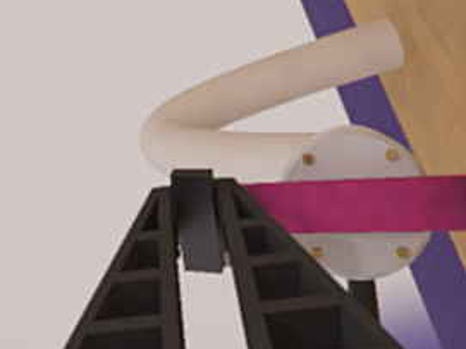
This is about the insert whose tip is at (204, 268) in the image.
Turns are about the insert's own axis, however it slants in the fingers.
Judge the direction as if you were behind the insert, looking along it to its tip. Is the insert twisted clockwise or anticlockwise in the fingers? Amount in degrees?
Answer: 18 deg clockwise

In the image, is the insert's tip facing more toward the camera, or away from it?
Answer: away
